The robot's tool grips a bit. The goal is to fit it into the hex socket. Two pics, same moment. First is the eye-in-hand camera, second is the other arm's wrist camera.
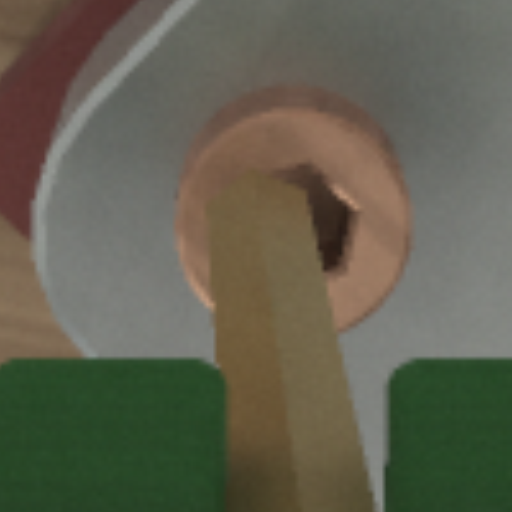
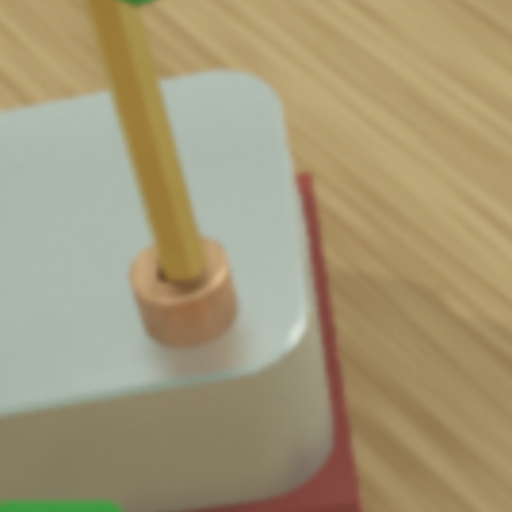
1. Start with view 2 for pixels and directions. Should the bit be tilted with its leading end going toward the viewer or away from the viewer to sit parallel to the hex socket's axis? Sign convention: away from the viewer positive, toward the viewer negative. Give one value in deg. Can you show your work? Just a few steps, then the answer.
Leading end at (184, 267)
30 mm back along its center line: (128, 64)
If it were straight, that would be at (130, 68)
The difference has a component of 4.6 px away from the viewer
At about 5.22 px/mm, that's 4.6 / 5.22 = 0.9 mm
Its back end leans asin(0.9 / 30) = 2° that way, so its leading end points toward the viewer
Answer: 2
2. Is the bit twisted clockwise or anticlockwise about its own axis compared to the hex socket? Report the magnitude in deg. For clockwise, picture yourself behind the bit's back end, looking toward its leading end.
20° anticlockwise
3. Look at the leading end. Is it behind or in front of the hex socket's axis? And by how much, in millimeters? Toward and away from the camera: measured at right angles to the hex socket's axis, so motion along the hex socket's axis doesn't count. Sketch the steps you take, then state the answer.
View 2: leading end at (184, 267), hex socket at (177, 265)
View 1: leading end at (258, 223), hex socket at (294, 228)
Let g be the gap along the axis, d the offset away from view 2's camera, and s the offset to the right in view 2
s ≈ 0.7 mm
In view 2 it looks -0.5 mm out along the axis: 0.75 g + 0.66 d = -0.5
In view 1 it looks -1.8 mm across the axis (right is positive): 0.77 d - 0.64 s = -1.8
Solving: g = 0.9 mm, d = -1.8 mm
Answer: 1.8 mm in front
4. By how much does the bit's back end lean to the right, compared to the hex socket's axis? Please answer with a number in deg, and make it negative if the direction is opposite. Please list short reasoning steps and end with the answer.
Leading end at (184, 267)
30 mm back along its center line: (128, 64)
If it were straight, that would be at (130, 68)
The difference has a component of 1.0 px to the left
At about 9.2 px/mm, that's 1.0 / 9.2 = 0.1 mm
Its back end leans asin(0.1 / 30) = 0° that way
Answer: 0
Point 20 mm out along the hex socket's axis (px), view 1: (302, 321)
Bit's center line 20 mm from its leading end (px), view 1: (273, 322)
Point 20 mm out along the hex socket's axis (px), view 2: (142, 138)
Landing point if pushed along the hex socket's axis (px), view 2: (185, 273)
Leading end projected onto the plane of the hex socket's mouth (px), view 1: (258, 220)
